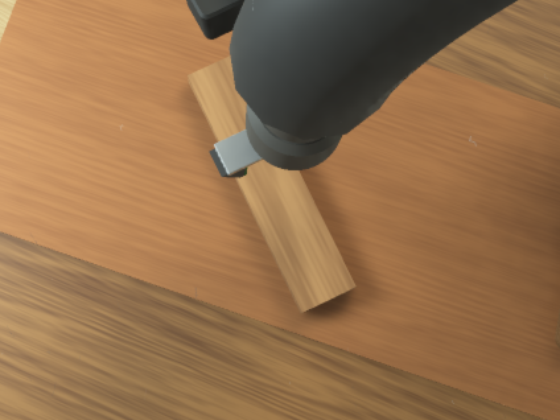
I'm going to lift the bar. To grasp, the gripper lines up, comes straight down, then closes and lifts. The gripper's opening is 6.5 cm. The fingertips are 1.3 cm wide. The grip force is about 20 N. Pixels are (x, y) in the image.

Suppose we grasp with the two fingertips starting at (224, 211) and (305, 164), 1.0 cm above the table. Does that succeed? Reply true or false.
true
